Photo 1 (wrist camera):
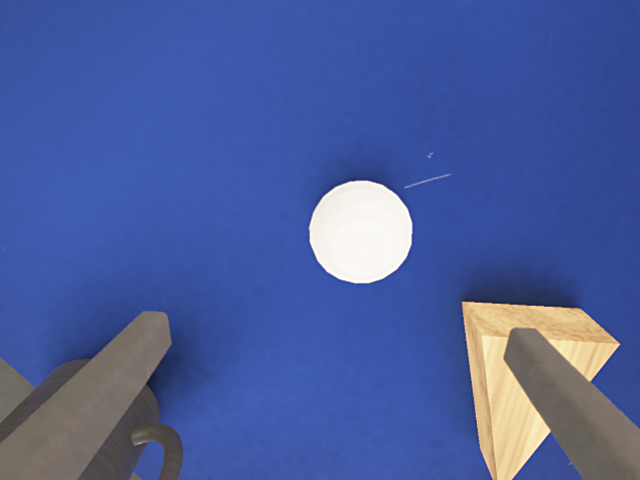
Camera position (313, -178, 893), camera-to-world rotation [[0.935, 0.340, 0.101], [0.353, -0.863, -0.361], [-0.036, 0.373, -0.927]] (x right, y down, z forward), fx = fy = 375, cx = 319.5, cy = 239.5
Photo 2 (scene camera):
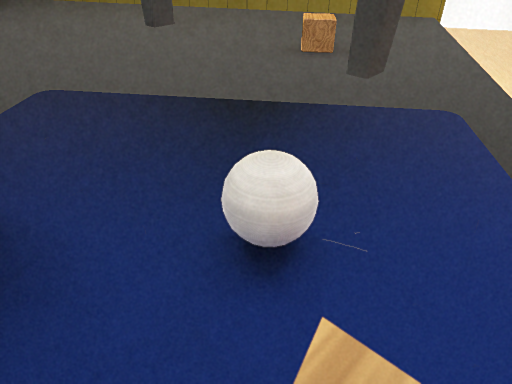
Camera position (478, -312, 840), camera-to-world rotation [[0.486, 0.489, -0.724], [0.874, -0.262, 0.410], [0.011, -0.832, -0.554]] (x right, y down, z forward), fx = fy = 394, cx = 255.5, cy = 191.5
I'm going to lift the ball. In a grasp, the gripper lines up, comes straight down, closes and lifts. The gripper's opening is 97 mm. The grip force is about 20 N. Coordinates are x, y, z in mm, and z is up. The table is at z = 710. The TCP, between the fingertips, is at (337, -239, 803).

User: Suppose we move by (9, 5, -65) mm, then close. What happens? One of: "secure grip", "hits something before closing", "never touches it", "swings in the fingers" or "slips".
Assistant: secure grip
